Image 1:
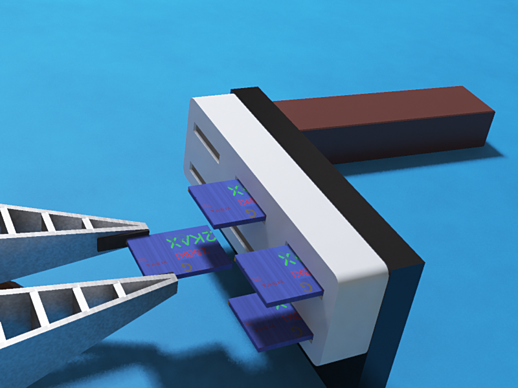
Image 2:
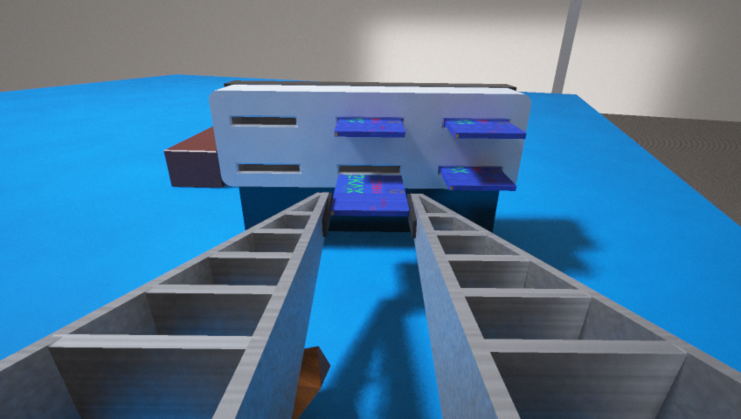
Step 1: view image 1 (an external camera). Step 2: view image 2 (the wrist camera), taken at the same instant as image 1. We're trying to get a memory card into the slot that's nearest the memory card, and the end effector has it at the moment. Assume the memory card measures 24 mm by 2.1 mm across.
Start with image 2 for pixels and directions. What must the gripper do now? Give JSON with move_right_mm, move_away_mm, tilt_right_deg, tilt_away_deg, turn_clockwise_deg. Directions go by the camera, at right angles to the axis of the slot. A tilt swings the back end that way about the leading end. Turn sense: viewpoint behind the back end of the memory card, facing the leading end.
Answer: {"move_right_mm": -0.3, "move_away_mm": 0.1, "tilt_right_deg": 0, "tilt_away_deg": 0, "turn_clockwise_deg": 0}

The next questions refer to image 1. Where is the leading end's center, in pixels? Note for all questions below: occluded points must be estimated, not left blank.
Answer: (219,245)

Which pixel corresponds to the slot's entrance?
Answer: (243,241)

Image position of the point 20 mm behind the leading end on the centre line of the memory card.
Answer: (168,255)

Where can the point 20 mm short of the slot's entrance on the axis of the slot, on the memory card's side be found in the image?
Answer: (193,250)

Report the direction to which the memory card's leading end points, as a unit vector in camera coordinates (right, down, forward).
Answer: [0.89, -0.14, 0.43]

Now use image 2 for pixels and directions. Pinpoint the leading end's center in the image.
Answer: (370,177)

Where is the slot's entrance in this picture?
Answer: (369,169)

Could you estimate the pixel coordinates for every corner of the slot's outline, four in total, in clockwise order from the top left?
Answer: (338,165), (400,166), (399,173), (338,172)

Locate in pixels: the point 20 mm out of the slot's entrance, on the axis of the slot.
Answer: (369,187)

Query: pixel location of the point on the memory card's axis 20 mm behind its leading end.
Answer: (369,197)

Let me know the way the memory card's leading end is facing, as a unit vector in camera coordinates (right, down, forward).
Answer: [0.00, -0.42, 0.91]

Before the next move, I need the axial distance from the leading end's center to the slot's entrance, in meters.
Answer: 0.0097

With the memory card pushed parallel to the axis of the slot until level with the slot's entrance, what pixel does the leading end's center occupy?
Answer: (370,169)

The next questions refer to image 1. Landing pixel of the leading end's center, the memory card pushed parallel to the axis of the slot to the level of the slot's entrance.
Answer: (243,241)
